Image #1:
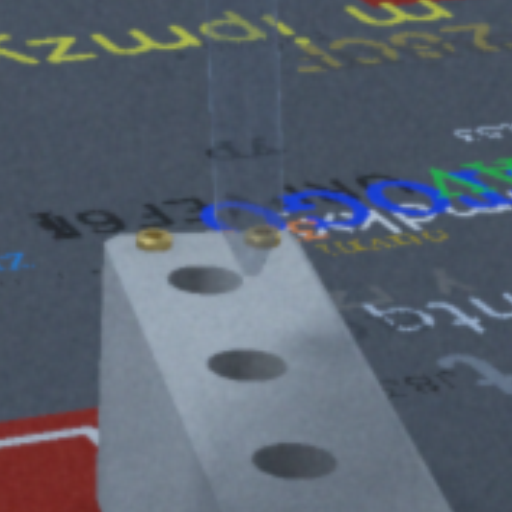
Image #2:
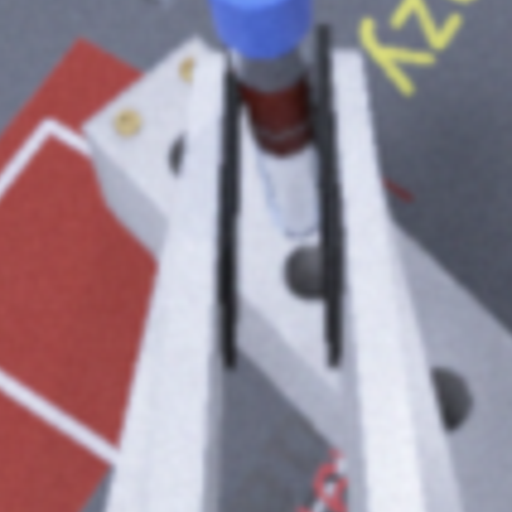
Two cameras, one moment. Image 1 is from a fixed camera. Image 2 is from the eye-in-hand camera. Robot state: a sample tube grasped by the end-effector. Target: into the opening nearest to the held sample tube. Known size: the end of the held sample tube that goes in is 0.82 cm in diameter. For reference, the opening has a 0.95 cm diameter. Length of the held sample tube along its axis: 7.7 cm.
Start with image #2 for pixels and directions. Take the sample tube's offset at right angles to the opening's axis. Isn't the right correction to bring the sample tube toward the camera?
Yes

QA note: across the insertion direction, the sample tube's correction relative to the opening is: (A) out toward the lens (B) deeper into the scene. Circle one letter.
A

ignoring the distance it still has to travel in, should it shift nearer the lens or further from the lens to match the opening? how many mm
nearer the lens, 3.4 mm

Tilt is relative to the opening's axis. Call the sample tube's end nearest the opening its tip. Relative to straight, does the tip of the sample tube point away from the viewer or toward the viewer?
away

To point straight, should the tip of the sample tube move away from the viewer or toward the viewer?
toward

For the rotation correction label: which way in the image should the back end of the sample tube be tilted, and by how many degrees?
Right, 4°

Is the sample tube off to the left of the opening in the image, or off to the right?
It's off to the left.
